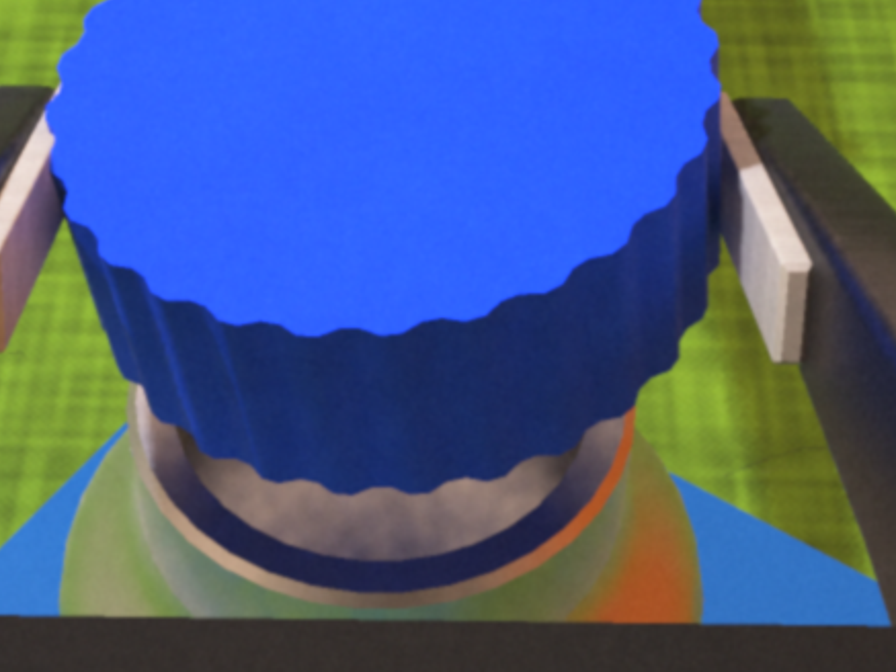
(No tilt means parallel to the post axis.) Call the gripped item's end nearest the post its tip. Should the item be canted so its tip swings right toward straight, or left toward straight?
Left
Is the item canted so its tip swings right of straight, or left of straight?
Right
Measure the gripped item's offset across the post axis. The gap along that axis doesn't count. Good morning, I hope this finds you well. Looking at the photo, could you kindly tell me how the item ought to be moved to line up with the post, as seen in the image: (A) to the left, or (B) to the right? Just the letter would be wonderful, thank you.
A
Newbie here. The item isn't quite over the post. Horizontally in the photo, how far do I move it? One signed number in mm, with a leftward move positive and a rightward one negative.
+2 mm
